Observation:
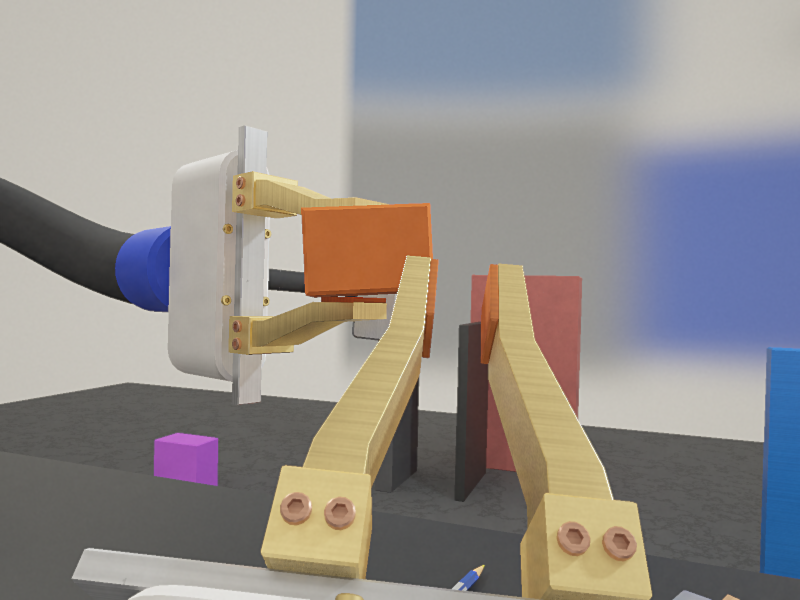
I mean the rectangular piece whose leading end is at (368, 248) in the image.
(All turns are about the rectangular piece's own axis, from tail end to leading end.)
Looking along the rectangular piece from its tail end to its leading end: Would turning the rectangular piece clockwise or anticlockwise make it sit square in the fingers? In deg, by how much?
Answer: anticlockwise, 4°
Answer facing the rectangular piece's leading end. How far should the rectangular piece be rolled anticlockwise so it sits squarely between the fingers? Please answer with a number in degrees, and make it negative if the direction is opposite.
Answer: -4
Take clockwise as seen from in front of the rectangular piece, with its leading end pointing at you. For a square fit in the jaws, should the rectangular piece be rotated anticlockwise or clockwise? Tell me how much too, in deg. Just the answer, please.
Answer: clockwise, 4°
